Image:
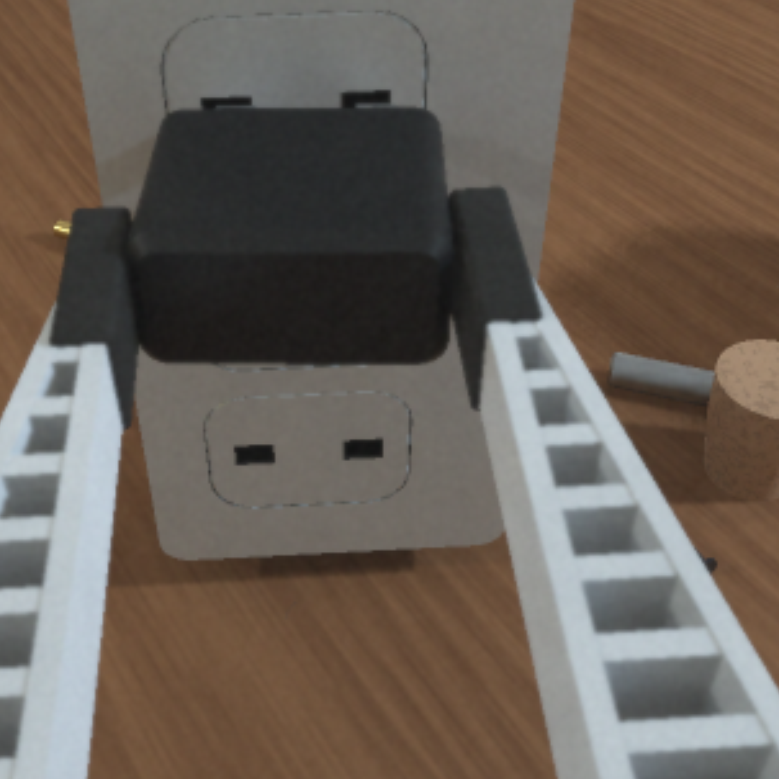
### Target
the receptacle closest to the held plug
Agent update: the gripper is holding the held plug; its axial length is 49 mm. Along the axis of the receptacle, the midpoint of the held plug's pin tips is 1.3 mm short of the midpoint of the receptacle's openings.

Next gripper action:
Tilt the held plug's rear end 5° to the right, pivoting on its tip. Move the held plug 1.5 mm to the left. Then guide it straight in.
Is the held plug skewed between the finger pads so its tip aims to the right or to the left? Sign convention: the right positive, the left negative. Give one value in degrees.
5
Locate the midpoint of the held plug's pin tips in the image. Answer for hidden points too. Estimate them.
(306, 114)
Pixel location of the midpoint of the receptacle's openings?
(296, 109)
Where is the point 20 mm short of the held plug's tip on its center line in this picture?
(300, 184)
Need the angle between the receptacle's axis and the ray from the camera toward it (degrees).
30
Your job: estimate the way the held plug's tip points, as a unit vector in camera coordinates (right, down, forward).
[0.04, -0.61, 0.79]
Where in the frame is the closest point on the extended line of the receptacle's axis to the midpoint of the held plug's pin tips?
(296, 114)
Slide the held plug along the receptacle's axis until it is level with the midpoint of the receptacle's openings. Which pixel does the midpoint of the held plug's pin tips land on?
(305, 110)
